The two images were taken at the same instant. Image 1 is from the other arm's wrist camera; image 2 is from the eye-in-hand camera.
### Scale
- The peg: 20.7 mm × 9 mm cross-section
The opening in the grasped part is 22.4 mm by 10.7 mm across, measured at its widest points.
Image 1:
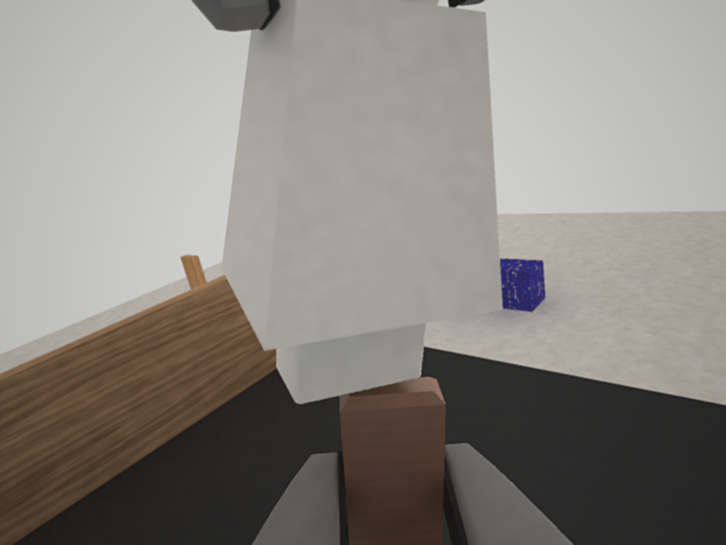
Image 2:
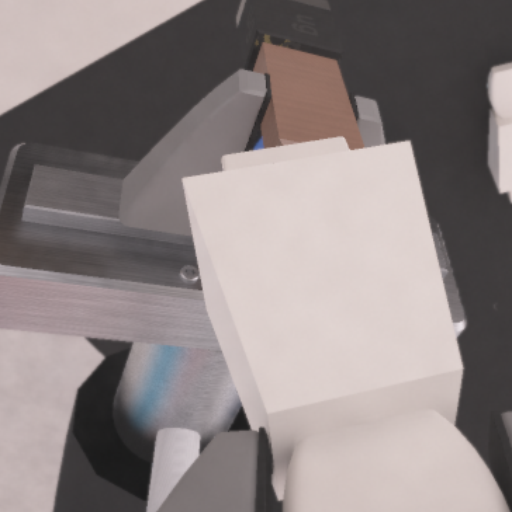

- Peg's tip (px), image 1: (390, 386)
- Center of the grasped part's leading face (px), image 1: (348, 372)
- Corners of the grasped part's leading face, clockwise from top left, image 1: (275, 366), (389, 344), (422, 377), (296, 406)
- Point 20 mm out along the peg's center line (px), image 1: (387, 295)
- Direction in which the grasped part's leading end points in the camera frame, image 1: [-0.04, 0.93, 0.36]
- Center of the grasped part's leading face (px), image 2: (285, 171)
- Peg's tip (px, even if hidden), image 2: (318, 169)
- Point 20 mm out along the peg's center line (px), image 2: (333, 229)
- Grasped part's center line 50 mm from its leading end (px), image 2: (344, 362)
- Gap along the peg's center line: 3.8 mm
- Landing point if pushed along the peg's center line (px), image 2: (283, 160)
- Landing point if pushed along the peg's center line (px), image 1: (349, 388)

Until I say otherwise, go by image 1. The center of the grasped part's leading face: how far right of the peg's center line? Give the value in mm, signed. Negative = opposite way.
-8.3

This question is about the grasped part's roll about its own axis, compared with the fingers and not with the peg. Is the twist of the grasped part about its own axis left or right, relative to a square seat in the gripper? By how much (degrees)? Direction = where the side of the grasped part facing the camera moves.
0 degrees

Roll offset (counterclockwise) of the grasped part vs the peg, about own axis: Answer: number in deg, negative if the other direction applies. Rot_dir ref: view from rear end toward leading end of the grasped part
21

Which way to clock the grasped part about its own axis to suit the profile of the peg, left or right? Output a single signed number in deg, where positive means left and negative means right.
21

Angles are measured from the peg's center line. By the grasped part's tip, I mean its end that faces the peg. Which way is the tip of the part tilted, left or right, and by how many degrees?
Left, 5 degrees

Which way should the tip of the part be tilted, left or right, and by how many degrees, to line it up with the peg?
Right, 5 degrees

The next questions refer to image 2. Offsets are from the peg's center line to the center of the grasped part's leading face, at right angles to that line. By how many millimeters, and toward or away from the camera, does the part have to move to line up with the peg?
4.2 mm away from the camera.
